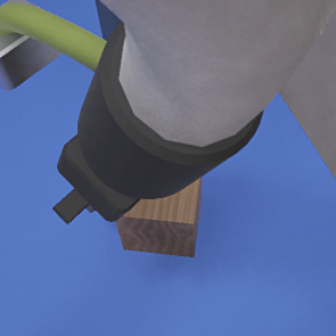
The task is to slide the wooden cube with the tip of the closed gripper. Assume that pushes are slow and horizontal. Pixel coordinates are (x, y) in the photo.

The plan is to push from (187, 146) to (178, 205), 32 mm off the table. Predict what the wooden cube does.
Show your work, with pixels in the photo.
In the photo, it goes mostly down.
The center of mass is at (162, 204).
The push's line passes right of the center of mass.
Pushing down, right of the center of mass, turns it clockwise.
Answer: It slides, and turns clockwise by about 50° (seen from above).
